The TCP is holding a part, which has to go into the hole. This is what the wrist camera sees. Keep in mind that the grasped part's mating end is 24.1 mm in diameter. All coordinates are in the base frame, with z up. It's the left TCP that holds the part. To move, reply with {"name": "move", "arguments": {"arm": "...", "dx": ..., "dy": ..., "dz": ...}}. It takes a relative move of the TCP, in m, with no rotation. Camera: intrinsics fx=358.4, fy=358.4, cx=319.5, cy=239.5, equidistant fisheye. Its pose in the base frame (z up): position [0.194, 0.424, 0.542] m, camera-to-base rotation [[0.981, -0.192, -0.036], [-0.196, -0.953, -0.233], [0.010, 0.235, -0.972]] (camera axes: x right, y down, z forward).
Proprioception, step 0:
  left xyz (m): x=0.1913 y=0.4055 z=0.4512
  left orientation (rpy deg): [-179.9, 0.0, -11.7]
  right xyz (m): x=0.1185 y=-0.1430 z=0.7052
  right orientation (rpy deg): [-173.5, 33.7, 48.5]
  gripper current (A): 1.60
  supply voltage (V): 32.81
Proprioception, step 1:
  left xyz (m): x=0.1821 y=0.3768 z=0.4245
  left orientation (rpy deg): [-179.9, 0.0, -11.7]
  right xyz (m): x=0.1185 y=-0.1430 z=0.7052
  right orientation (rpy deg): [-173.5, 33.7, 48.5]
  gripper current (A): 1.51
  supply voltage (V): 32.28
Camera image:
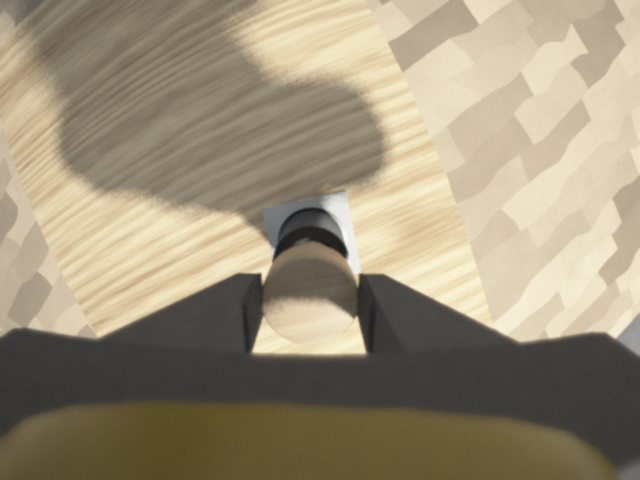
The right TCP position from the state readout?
x=0.1185 y=-0.1430 z=0.7052

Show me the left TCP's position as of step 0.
x=0.1913 y=0.4055 z=0.4512
